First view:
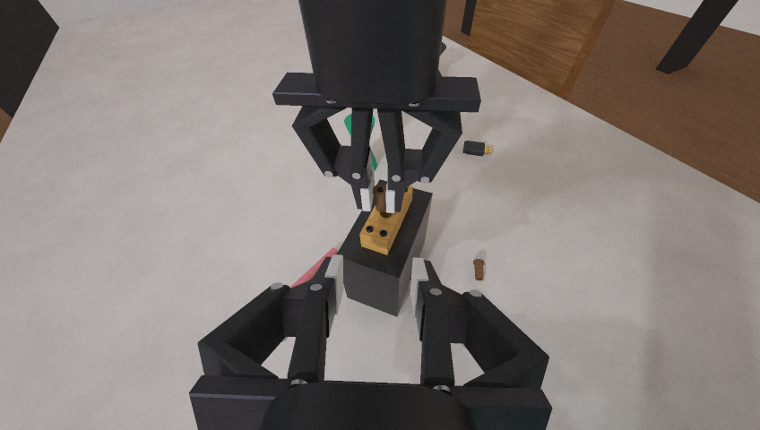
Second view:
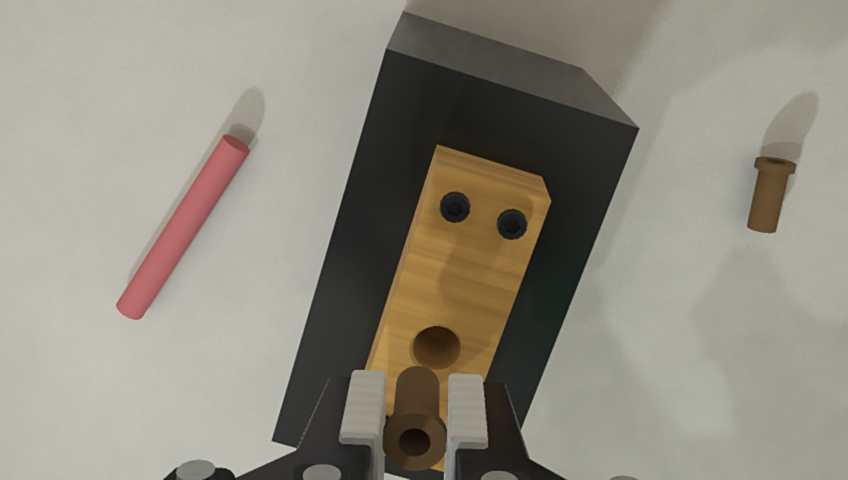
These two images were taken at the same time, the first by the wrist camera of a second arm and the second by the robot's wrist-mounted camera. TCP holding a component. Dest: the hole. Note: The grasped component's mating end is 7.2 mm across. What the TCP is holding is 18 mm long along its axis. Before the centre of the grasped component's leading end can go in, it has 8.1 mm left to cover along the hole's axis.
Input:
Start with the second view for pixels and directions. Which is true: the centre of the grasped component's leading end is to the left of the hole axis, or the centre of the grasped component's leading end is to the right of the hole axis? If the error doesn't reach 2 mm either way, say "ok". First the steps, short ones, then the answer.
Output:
Tip at (417, 385), hole at (436, 349)
Gap along the axis ≈ 8.1 mm
Pushed straight in, it lands at (419, 363)
Its miss has a component of 17.1 px to the left
Scale that way ≈ 5.79 px/mm
Offset = 17.1 / 5.79 = 3.0 mm
Final answer: Left
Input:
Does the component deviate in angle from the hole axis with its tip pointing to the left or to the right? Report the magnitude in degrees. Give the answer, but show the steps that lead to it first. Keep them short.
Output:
Tip at (417, 385)
10 mm back along its center line: (416, 416)
If it were straight, that would be at (416, 416)
The difference has a component of 0.0 px to the right
At about 6.46 px/mm, that's 0.0 / 6.46 = 0.0 mm
Its back end leans asin(0.0 / 10) = 0° that way
Final answer: 0°
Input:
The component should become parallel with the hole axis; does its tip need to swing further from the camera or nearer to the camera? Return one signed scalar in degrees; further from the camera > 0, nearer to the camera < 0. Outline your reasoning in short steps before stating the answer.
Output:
Tip at (417, 385)
10 mm back along its center line: (416, 416)
If it were straight, that would be at (416, 416)
The difference has a component of 0.0 px nearer to the camera
At about 5.7 px/mm, that's 0.0 / 5.7 = 0.0 mm
Its back end leans asin(0.0 / 10) = 0° that way
Final answer: 0
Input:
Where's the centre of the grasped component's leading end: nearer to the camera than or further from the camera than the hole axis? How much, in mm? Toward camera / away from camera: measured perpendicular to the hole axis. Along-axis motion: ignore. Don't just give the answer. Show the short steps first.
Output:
The second view: tip at (417, 385), hole at (436, 349)
The first view: tip at (381, 208), hole at (386, 212)
Let g be the gap along the axis, d the offset away from the second view's camera, and s the offset to the right in the second view
s ≈ -3.0 mm
In the second view it looks 6.0 mm out along the axis: 0.44 g + 0.9 d + 0.02 s = 6.0
In the first view it looks 3.3 mm out along the axis: 0.64 g - 0.76 d - 0.09 s = 3.3
Solving: g = 8.1 mm, d = 2.8 mm
Final answer: 2.8 mm further
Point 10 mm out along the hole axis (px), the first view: (385, 203)
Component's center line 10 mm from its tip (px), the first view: (380, 197)
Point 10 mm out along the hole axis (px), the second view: (436, 376)
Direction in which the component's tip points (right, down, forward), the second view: [0.02, -0.33, 0.94]
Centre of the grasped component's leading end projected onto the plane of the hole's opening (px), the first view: (381, 215)
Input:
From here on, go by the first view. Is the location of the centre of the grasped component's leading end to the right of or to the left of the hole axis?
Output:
Left
